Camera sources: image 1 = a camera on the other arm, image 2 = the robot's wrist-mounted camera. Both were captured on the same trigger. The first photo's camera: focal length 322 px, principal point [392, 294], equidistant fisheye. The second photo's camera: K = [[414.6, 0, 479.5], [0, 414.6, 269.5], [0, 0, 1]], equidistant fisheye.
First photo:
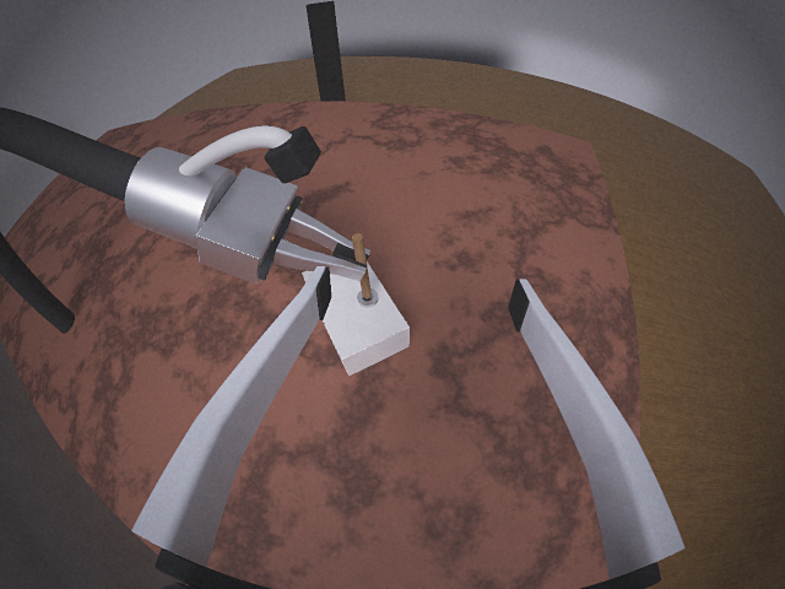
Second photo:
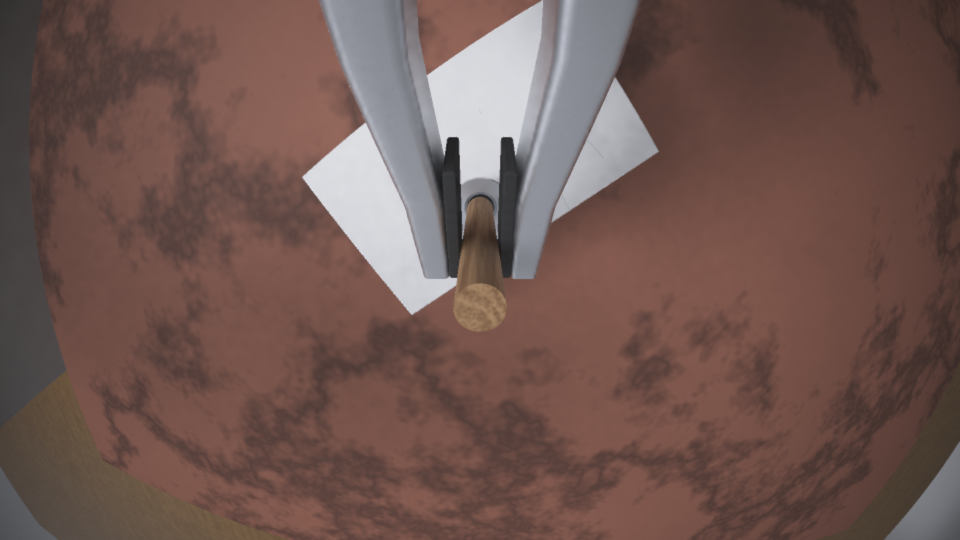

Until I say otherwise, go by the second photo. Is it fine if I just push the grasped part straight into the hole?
Yes. It's lined up and straight, so guide it straight in.
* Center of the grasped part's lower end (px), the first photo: [367, 294]
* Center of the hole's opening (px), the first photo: [367, 296]
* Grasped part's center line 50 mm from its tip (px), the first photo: [360, 259]
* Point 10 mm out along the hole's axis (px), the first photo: [366, 290]
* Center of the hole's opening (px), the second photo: [480, 207]
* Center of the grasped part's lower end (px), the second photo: [480, 209]
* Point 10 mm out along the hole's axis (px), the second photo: [480, 214]
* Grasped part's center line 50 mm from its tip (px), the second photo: [480, 258]
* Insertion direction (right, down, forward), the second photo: [0.00, -0.35, 0.94]
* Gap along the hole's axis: 3.1 mm
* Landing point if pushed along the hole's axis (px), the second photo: [480, 207]
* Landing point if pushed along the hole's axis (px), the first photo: [367, 296]
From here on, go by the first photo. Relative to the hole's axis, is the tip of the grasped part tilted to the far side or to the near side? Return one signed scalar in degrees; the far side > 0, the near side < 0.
0
